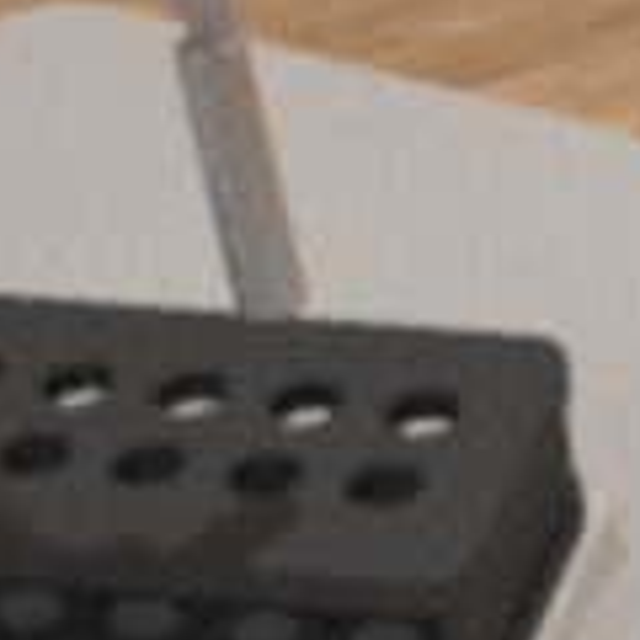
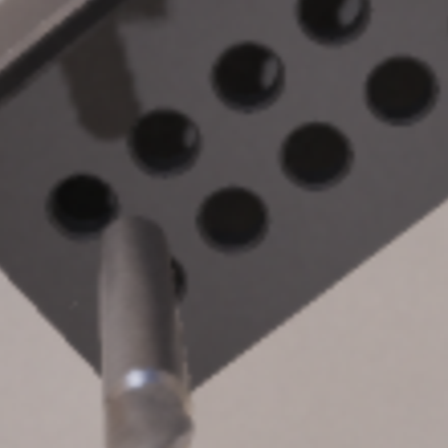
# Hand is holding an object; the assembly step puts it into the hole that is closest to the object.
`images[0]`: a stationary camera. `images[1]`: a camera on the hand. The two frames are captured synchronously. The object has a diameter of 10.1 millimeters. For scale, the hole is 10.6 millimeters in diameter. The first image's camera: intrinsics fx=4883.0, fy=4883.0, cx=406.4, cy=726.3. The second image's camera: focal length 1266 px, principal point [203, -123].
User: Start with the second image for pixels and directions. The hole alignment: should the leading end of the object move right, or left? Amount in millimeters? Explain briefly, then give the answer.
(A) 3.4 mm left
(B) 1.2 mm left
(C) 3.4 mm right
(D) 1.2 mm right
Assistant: Leading end at [133, 246], hole at [164, 143]
Gap along the axis ≈ 28.4 mm
Pushed straight in, it lands at [141, 164]
Its miss has a component of 20.6 px left
Scale that way ≈ 6.0 px/mm
Offset = 20.6 / 6.0 = 3.4 mm
Final answer: C
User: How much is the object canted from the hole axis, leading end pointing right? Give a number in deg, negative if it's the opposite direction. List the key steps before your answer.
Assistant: Leading end at [133, 246]
30 mm back along its center line: [143, 356]
If it were straight, that would be at [120, 363]
The difference has a component of 22.3 px right
At about 8.23 px/mm, that's 22.3 / 8.23 = 2.7 mm
Its back end leans asin(2.7 / 30) = 5° that way, so its leading end points left
Final answer: -5
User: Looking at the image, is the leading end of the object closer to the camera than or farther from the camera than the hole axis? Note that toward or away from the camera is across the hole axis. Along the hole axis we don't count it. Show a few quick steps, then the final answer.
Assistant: The second image: leading end at [133, 246], hole at [164, 143]
The first image: leading end at [274, 307], hole at [264, 471]
Let g be the gap along the axis, d the offset away from the second image's camera, and s the offset to the right in the second image
s ≈ -3.4 mm
In the second image it looks 14.8 mm out along the axis: 0.39 g + 0.92 d + 0.02 s = 14.8
In the first image it looks 22.2 mm out along the axis: 0.82 g + 0.2 d + 0.54 s = 22.2
Solving: g = 28.3 mm, d = 4.2 mm
Final answer: Farther
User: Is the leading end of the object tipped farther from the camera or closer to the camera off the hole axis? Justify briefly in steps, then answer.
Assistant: Leading end at [133, 246]
30 mm back along its center line: [143, 356]
If it were straight, that would be at [120, 363]
The difference has a component of 8.3 px closer to the camera
At about 7.48 px/mm, that's 8.3 / 7.48 = 1.1 mm
Its back end leans asin(1.1 / 30) = 2° that way, so its leading end points farther from the camera
Final answer: Farther
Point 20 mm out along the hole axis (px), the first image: [245, 356]
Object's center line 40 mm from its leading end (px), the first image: [211, 55]
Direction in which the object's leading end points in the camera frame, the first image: [0.19, 0.80, 0.57]
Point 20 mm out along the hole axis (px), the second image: [160, 195]
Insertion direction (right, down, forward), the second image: [0.00, -0.19, 0.98]
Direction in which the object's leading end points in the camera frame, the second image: [-0.10, -0.16, 0.98]
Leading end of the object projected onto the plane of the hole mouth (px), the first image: [301, 472]
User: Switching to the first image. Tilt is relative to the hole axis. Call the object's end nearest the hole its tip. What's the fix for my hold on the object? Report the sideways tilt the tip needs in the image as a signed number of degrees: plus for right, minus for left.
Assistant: -4°
